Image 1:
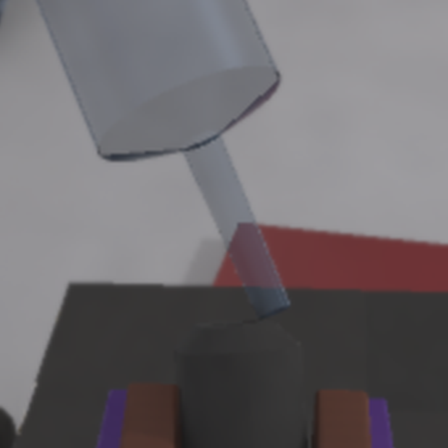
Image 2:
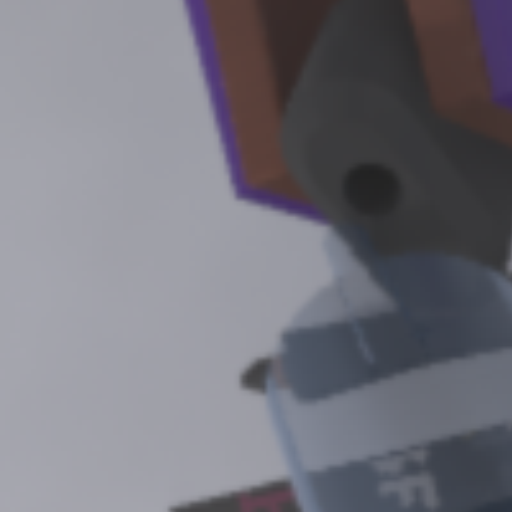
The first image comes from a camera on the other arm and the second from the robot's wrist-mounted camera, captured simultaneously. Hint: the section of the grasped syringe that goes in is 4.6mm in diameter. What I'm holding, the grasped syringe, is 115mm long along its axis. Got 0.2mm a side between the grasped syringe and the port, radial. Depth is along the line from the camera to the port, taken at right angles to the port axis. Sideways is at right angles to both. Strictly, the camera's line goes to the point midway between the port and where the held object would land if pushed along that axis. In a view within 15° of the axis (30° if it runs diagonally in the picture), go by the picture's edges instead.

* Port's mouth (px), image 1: (235,323)
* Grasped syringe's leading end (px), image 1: (274,312)
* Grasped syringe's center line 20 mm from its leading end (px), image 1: (201,142)
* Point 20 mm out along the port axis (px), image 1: (221,128)
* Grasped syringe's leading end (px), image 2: (345,241)
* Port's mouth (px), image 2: (372,189)
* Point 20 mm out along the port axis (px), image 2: (331,311)
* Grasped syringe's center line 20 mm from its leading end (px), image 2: (400,360)
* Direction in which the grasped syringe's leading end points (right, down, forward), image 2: [-0.35, -0.54, 0.76]
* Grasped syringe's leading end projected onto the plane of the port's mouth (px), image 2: (346,237)
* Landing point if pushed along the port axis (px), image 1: (275,320)
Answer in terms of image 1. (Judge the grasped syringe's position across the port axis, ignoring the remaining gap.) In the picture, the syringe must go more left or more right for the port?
More left
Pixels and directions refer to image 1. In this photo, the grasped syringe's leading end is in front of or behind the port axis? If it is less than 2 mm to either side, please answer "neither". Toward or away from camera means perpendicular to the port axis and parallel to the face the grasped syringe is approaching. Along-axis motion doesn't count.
Behind
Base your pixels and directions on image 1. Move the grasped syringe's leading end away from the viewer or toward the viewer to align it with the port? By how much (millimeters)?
3 mm toward
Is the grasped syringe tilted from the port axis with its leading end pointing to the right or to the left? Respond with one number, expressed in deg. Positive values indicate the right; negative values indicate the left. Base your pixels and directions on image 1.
19
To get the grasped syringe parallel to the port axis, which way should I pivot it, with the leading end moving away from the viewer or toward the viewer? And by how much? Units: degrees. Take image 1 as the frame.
9° away
